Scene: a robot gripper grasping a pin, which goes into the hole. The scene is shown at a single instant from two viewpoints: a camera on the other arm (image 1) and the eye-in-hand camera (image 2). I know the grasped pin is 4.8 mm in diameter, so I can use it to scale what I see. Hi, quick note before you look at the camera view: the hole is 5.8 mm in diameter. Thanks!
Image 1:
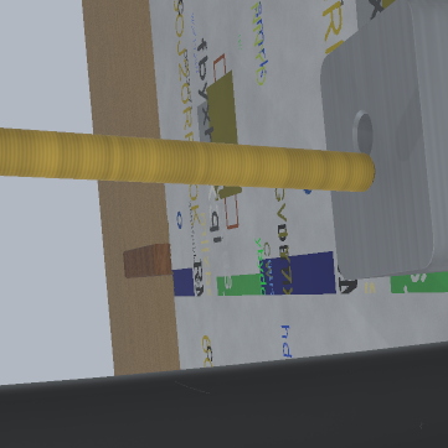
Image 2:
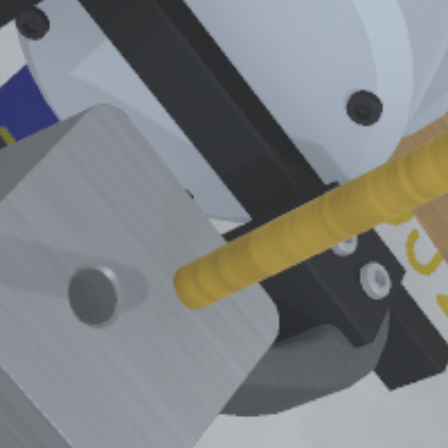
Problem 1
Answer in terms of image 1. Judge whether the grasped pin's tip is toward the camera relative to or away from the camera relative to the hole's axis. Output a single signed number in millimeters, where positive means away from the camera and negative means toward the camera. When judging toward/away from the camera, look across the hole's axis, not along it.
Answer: -8.1

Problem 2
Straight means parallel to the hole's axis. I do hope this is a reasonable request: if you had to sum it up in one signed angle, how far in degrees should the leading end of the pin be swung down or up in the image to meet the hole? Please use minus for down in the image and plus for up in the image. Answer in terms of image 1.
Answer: +4.9°

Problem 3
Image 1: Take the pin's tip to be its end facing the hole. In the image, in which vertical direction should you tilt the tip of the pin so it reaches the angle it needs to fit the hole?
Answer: Up

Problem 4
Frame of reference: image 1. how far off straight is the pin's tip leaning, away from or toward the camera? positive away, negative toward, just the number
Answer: +8.5°

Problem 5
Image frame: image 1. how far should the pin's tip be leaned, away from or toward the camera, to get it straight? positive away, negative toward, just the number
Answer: -8.5°
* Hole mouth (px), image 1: (362, 135)
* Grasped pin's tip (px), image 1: (367, 172)
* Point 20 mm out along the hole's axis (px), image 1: (217, 139)
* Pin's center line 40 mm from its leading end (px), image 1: (40, 154)
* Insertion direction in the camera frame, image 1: [0.93, -0.09, 0.36]
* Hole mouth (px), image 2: (95, 295)
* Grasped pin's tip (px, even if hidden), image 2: (188, 289)
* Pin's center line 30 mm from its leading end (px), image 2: (397, 186)
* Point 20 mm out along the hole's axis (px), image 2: (214, 259)
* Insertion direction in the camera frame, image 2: [-0.61, 0.13, 0.78]
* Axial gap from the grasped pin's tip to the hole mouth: 3.1 mm
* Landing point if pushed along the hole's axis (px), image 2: (170, 294)
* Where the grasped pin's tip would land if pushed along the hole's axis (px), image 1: (389, 171)
